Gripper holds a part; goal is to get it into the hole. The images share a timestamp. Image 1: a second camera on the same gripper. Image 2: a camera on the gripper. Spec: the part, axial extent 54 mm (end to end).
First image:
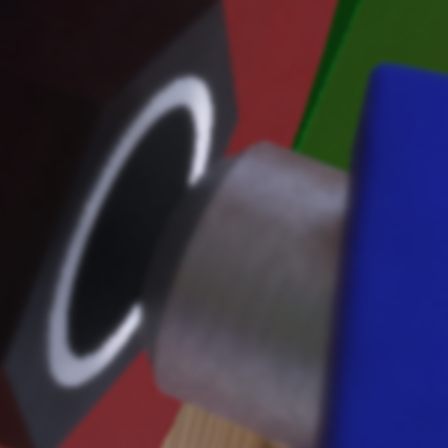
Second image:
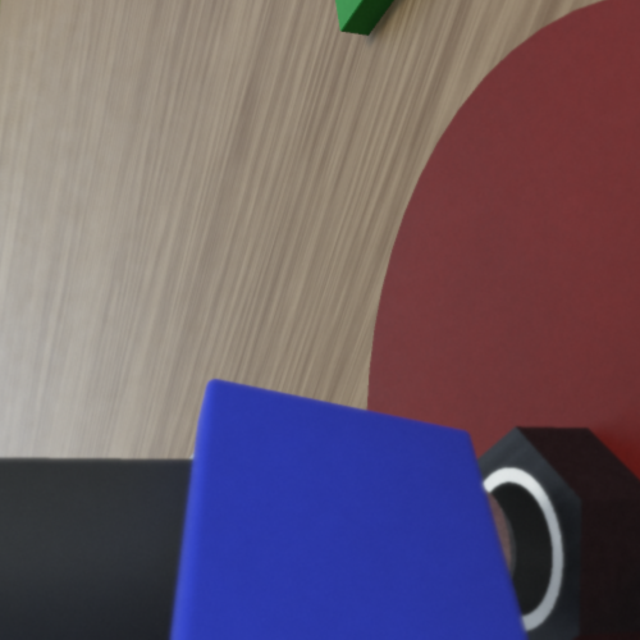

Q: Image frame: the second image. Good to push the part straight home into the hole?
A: Yes. It's lined up and straight, so guide it straight in.

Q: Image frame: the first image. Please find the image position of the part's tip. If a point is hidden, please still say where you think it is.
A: (183, 251)

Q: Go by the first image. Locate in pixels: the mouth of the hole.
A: (133, 230)

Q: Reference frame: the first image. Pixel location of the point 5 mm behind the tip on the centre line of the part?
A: (286, 294)

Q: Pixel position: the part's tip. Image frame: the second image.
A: (489, 548)

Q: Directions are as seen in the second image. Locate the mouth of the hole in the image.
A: (512, 548)

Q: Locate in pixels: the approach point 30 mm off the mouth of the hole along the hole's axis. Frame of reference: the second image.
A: (197, 556)

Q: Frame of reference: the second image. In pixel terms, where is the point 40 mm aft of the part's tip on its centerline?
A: (43, 558)

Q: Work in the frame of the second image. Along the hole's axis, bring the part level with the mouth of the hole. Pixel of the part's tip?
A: (512, 547)

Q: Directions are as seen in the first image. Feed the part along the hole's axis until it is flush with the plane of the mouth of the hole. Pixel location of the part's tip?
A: (133, 230)
